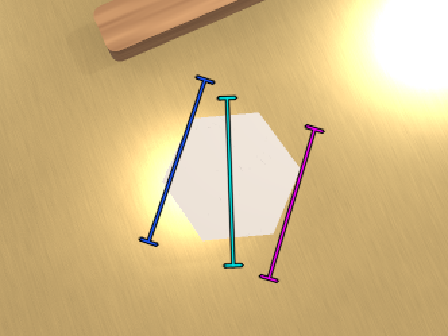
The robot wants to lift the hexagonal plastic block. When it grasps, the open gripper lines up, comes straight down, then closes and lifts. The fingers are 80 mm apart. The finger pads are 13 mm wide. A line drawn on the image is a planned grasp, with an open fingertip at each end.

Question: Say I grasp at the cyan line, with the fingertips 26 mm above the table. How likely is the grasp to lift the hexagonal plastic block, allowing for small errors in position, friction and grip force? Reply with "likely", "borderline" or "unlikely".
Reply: likely
